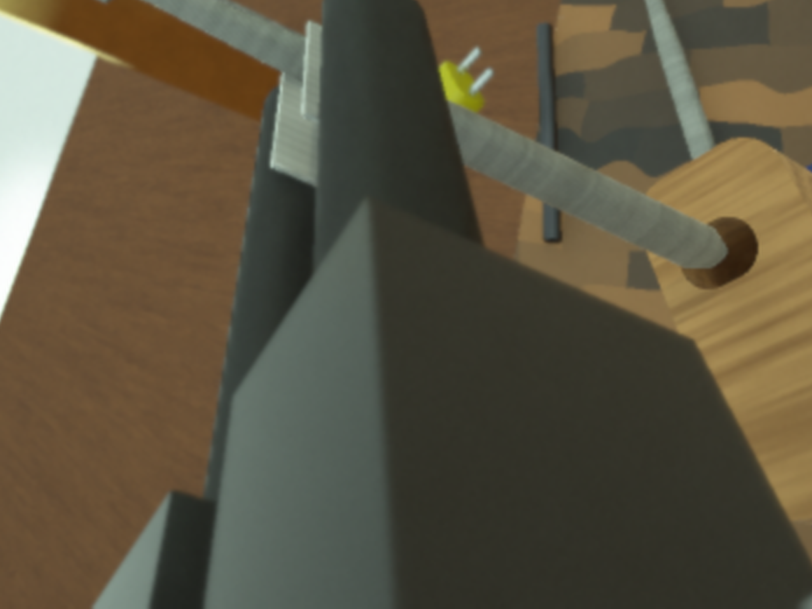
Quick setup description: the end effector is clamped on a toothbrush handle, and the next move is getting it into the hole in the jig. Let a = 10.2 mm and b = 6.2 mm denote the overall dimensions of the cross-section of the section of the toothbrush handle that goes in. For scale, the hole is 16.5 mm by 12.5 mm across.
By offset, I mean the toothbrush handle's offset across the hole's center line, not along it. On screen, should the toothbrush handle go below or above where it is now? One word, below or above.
above
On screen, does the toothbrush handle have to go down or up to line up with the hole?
Up
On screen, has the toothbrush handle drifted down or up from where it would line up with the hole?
Down
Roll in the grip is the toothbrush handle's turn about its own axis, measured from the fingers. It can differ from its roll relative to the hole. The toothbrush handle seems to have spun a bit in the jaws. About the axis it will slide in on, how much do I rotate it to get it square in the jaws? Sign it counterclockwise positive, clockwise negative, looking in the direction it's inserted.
14°
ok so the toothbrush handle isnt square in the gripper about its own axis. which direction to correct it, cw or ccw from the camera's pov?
ccw
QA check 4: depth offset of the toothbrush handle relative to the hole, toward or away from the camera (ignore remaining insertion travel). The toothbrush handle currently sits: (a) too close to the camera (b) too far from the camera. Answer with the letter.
a
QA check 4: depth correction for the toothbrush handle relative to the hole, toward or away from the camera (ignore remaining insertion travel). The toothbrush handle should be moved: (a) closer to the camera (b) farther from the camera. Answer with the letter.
b
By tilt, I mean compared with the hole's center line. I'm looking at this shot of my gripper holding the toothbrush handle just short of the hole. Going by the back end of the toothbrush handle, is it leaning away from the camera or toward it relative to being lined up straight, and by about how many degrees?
Away from the camera, 19°
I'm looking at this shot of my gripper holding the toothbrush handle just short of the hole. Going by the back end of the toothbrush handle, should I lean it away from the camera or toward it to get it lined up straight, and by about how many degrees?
Toward the camera, 19°
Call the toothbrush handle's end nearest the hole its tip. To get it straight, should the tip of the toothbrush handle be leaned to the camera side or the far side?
Lean it 19° to the far side.
